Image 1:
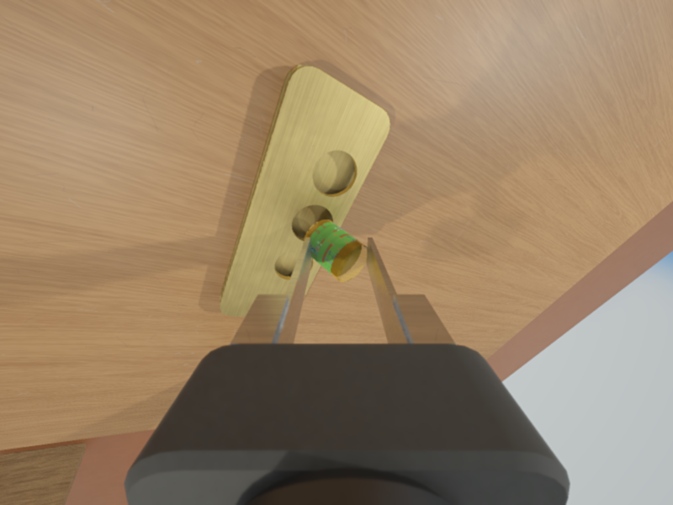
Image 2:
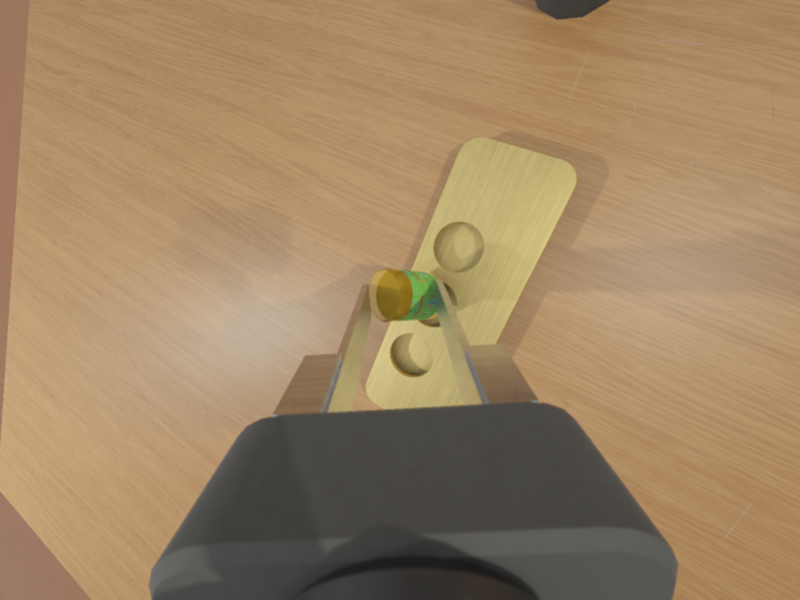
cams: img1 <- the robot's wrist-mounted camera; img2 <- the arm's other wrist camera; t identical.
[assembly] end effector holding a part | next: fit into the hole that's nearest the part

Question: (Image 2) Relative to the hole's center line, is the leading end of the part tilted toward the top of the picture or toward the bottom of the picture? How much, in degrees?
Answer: 5° down
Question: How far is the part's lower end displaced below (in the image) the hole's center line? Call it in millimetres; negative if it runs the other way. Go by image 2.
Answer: -7.2
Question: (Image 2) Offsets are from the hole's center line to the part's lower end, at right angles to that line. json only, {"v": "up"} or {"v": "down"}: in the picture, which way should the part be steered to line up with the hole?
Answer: {"v": "down"}
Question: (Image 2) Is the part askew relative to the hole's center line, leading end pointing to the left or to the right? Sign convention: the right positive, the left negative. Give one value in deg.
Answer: 25
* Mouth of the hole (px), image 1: (312, 224)
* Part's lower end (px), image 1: (317, 236)
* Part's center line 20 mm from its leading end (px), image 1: (332, 248)
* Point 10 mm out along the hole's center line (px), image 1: (315, 230)
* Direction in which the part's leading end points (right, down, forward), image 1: [-0.68, -0.54, 0.50]
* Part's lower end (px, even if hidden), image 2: (427, 296)
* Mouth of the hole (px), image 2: (433, 304)
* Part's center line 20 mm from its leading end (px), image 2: (410, 295)
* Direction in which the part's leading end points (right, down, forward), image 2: [0.70, 0.00, 0.71]
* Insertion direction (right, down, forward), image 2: [0.33, -0.11, 0.94]
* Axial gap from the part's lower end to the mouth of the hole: 8.8 mm
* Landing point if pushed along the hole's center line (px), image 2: (430, 294)
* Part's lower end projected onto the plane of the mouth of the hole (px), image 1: (315, 231)
